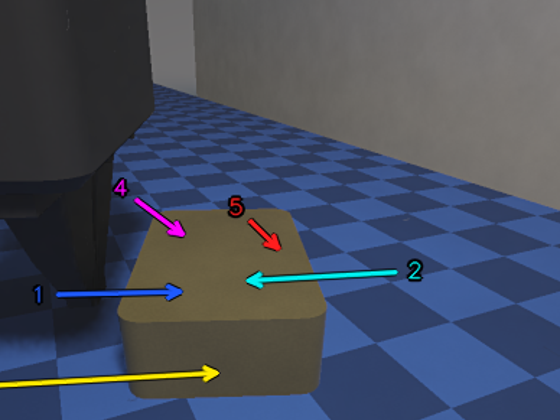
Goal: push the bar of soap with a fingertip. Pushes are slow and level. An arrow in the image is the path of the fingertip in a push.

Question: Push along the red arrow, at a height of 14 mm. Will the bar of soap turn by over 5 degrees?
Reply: Yes.
